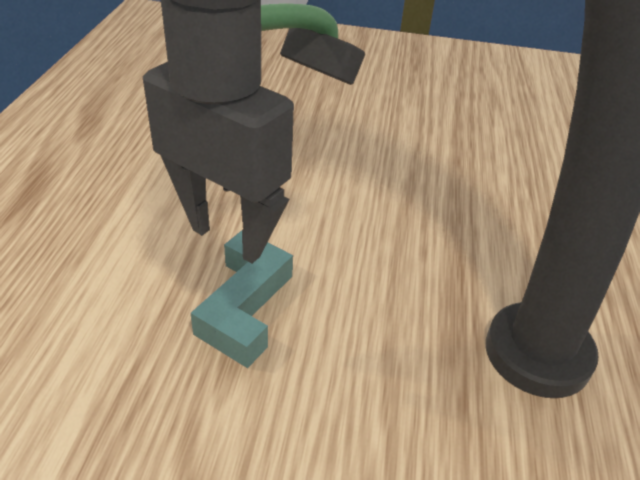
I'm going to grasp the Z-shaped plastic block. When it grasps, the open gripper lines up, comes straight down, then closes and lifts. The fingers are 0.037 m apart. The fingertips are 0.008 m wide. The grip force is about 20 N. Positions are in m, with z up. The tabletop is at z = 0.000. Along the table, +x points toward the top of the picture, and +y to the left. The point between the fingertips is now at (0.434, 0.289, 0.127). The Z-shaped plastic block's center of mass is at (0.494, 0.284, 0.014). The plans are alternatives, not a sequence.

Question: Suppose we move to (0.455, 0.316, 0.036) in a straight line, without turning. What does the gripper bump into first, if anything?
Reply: Nothing

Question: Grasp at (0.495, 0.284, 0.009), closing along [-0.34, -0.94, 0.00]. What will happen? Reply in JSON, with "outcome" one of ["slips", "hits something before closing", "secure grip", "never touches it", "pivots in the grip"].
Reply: {"outcome": "secure grip"}

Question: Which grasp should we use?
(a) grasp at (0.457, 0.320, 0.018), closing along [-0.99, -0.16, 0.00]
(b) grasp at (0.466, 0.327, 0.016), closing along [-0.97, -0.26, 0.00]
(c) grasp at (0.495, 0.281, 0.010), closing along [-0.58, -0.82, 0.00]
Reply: (c)
